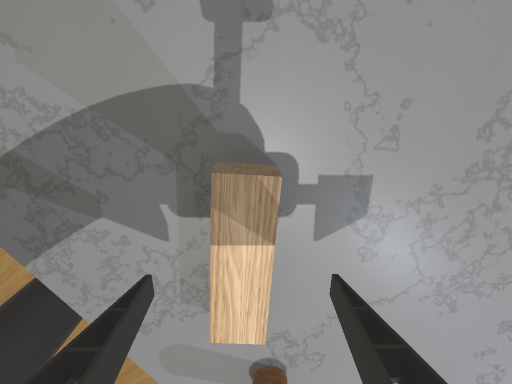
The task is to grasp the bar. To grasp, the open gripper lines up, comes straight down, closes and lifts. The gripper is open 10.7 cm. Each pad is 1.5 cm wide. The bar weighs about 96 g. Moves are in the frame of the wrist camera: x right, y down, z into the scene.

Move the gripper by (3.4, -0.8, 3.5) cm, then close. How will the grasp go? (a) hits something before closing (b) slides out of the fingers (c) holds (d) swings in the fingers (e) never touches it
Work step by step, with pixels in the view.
Open fingertips: (218, 256) and (363, 256)
Their height above the table: 1.2 cm
Way in: a finger hits the bar at (210, 261).
Answer: a

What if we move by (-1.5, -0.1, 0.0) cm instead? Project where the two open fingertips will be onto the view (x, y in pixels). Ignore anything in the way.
(127, 282) and (305, 282)

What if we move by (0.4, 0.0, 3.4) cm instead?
(176, 269) and (322, 268)
